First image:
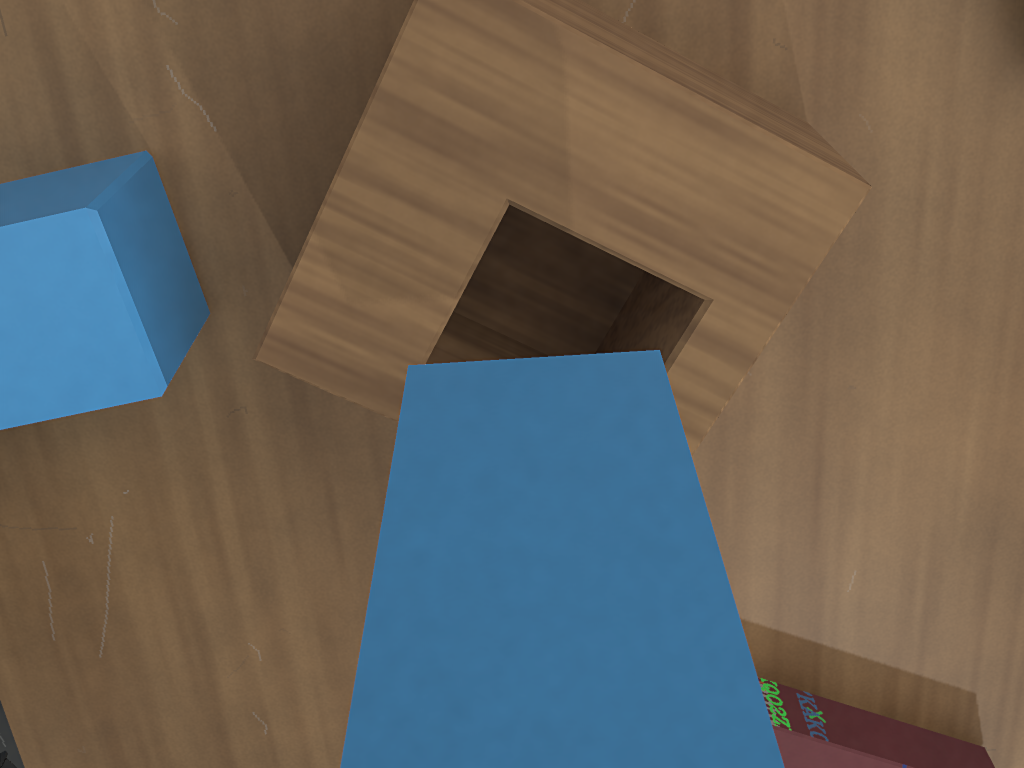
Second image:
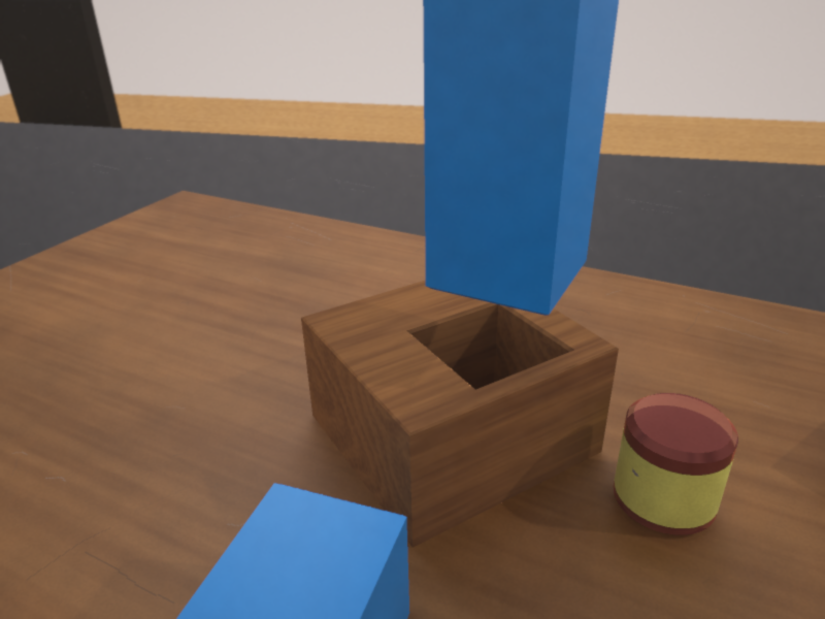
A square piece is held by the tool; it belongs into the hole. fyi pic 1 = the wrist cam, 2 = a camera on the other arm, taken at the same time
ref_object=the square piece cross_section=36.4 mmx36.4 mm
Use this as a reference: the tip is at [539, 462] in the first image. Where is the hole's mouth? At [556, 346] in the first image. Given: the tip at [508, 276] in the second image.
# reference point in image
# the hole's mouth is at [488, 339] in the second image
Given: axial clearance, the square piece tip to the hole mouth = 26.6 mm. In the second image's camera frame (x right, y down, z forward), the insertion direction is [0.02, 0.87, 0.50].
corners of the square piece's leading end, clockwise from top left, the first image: [417, 368], [650, 354], [652, 547], [439, 560]
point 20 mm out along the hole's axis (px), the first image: [562, 400]
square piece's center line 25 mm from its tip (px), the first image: [545, 557]
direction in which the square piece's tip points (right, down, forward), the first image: [-0.01, -0.45, 0.90]
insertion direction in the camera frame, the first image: [-0.01, -0.45, 0.90]
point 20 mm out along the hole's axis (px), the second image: [490, 285]
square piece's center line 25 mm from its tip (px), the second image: [513, 196]
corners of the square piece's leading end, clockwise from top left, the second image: [431, 288], [477, 244], [580, 264], [545, 315]
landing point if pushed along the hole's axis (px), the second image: [503, 351]
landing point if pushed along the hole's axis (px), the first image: [535, 384]
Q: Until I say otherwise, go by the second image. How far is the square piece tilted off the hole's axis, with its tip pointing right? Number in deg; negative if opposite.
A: 0
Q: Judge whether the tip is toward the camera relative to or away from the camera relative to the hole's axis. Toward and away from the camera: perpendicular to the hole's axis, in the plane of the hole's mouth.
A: toward
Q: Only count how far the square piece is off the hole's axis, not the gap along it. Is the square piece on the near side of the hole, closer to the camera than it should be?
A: Yes
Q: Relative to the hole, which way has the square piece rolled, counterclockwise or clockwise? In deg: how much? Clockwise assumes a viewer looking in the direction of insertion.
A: counterclockwise, 31°
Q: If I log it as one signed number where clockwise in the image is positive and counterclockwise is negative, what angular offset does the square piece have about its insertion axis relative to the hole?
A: -31°
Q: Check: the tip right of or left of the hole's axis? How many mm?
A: right, 5.1 mm
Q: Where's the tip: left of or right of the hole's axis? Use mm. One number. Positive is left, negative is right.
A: -5.1
